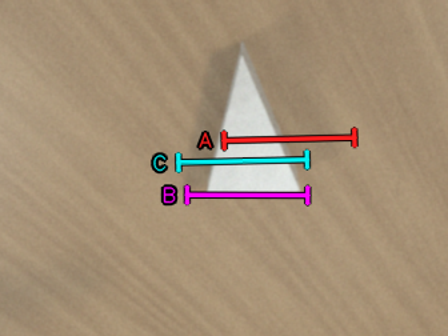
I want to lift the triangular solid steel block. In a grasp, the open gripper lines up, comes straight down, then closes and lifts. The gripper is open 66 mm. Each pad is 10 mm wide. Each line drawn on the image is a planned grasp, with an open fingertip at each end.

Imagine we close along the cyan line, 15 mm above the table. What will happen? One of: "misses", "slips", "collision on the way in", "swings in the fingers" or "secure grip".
secure grip
